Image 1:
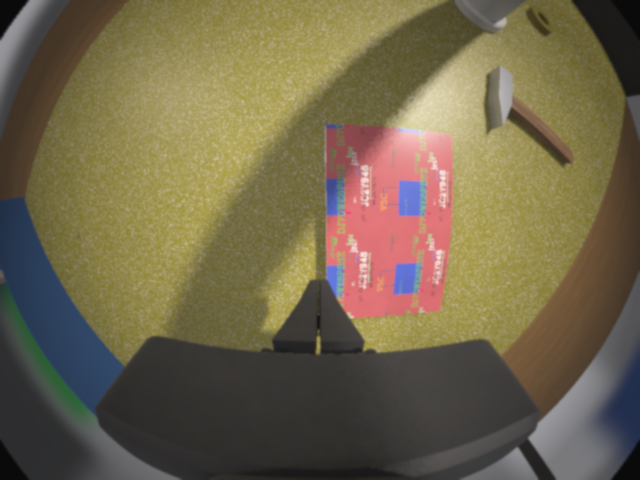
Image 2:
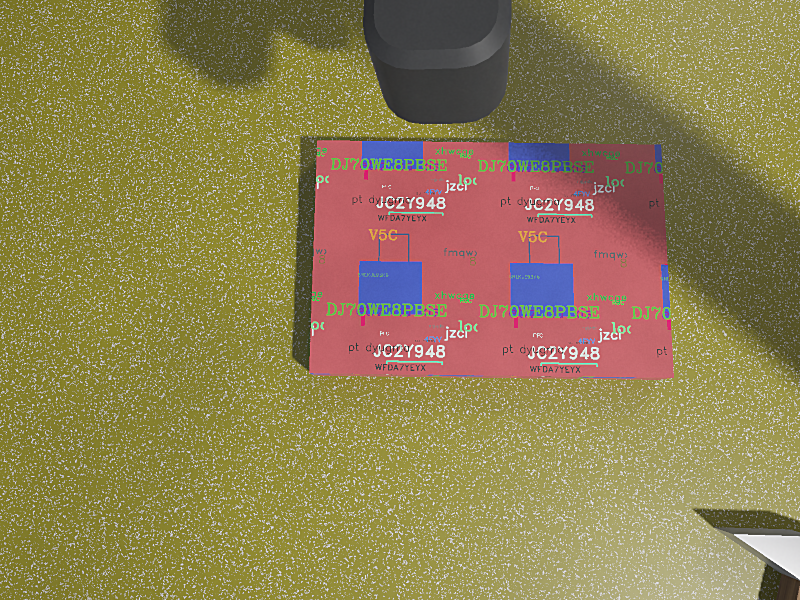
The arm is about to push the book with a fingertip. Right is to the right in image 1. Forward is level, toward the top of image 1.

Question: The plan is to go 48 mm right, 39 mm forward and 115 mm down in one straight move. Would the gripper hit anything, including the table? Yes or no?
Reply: Yes
